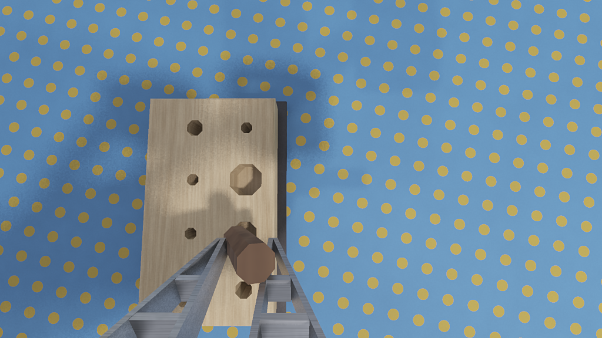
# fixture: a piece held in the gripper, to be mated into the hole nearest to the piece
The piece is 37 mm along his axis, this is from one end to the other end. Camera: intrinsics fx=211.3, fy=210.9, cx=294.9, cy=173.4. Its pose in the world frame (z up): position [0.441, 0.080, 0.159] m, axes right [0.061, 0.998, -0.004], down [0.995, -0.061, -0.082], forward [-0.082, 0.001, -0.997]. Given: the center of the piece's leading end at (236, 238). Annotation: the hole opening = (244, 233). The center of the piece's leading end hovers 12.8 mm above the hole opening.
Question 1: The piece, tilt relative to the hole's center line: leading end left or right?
left

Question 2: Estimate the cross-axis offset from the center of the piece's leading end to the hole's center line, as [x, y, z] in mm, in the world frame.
[0.5, 0.5, 0.0]

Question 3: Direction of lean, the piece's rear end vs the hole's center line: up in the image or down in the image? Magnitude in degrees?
1° up
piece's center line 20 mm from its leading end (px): (244, 248)
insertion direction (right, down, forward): [0.00, 0.08, 1.00]
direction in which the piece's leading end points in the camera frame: [-0.40, 0.10, 0.91]
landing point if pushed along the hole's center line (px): (243, 232)
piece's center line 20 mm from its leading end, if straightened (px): (219, 251)
